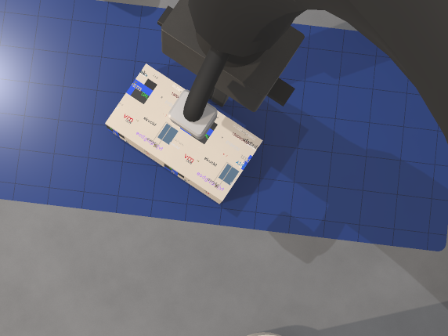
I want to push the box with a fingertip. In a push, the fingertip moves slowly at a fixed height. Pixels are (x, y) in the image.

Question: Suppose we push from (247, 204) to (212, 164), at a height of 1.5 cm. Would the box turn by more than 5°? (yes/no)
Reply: no
